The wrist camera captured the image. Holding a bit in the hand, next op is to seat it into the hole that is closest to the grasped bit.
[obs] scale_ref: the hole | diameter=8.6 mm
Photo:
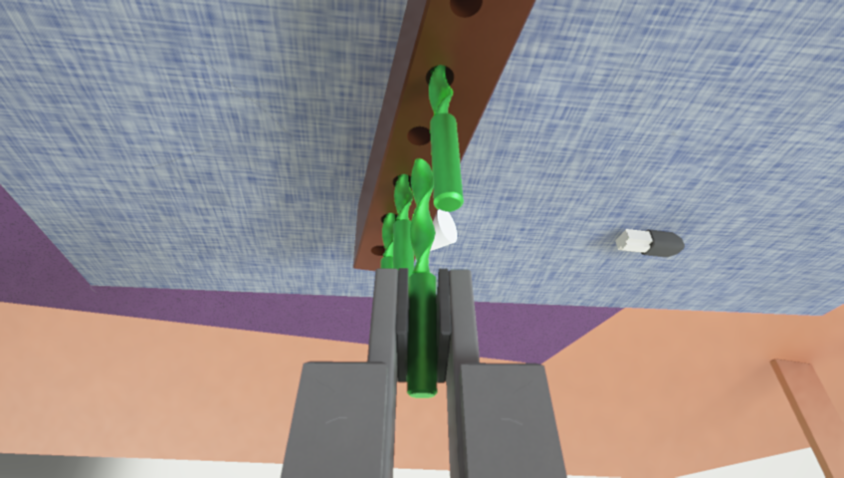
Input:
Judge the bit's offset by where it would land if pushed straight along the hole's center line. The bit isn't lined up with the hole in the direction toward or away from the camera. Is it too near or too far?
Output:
Too near
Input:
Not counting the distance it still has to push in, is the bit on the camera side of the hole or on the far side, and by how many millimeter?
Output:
On the camera side, 8 mm.
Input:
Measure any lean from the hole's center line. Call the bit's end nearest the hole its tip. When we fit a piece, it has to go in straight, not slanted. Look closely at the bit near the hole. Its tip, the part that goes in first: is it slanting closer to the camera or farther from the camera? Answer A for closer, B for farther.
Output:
A
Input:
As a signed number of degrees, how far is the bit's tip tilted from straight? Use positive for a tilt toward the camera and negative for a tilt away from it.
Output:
+6°
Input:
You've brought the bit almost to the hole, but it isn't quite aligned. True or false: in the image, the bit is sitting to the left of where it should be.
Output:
False
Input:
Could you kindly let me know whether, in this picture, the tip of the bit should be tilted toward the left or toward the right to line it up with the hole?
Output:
The tip should be tilted toward the left.
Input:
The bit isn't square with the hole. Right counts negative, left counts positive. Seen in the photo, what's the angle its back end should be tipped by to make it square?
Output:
-2°
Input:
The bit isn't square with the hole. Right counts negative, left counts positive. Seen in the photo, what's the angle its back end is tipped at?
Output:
2°
